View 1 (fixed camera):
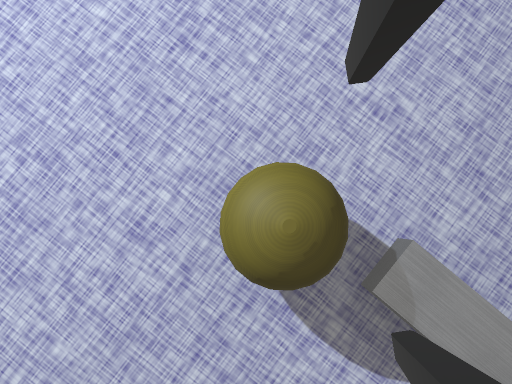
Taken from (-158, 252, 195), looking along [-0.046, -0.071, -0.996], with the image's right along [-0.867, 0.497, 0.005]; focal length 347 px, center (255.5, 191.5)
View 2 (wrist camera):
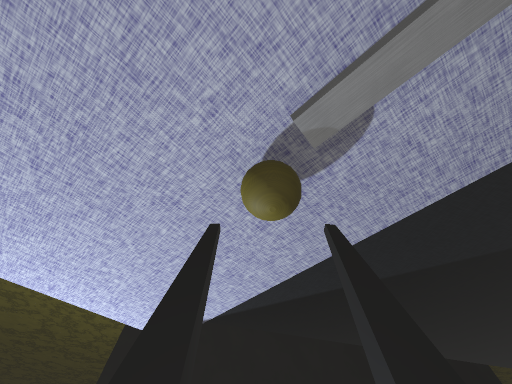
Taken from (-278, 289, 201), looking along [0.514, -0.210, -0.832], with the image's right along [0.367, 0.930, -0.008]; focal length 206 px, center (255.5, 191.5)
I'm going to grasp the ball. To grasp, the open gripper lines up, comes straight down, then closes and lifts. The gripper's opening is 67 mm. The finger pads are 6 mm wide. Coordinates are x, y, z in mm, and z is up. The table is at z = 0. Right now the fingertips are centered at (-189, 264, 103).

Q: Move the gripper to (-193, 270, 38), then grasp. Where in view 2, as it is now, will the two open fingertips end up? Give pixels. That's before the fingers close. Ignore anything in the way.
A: (234, 170) and (310, 171)

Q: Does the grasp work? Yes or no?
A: No
